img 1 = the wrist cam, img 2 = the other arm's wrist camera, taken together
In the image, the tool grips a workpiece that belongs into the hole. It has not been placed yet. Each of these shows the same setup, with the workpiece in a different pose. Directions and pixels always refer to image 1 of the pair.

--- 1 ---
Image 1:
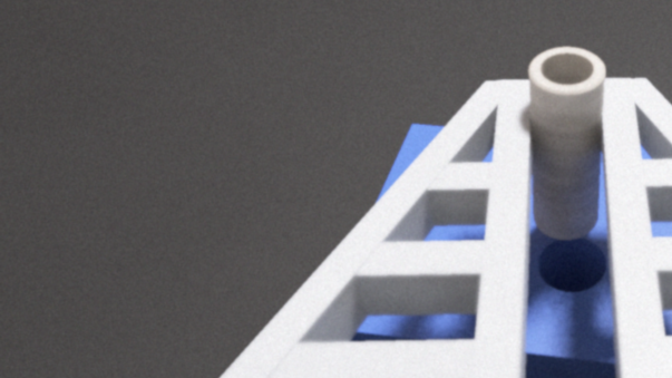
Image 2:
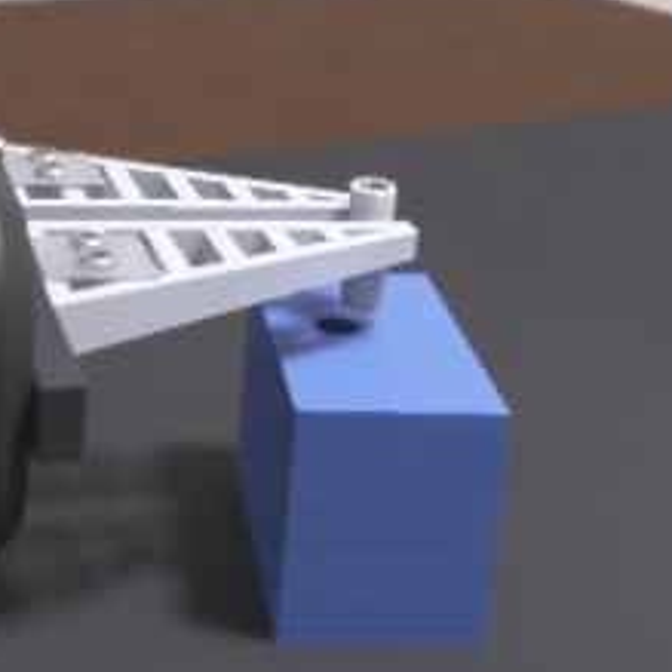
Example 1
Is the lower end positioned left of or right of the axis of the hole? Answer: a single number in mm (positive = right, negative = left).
-1

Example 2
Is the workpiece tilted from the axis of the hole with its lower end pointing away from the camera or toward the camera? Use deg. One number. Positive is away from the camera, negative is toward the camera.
0.2
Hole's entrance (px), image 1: [572, 263]
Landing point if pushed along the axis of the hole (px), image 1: [566, 234]

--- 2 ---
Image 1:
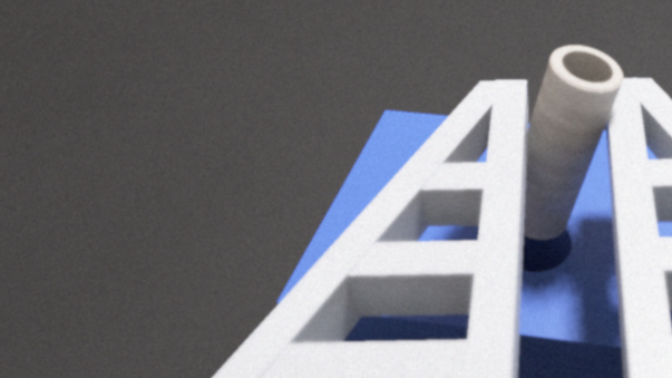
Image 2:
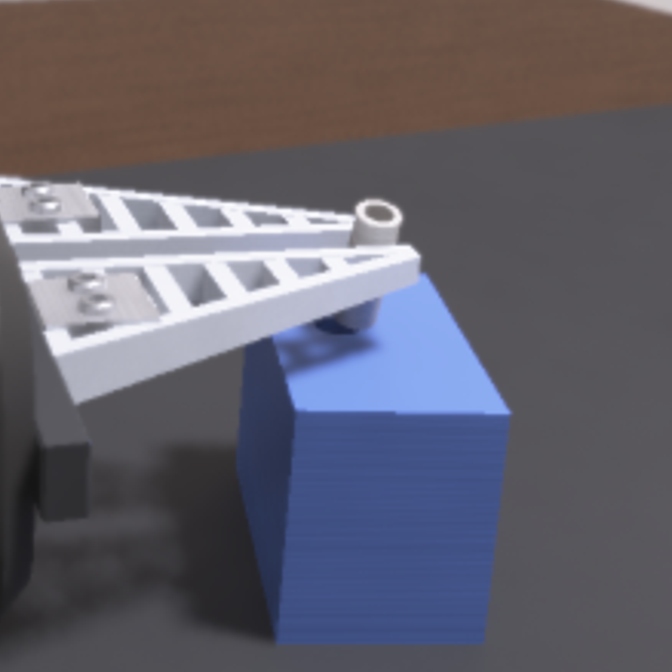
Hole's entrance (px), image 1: [537, 244]
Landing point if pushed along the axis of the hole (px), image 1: [536, 224]
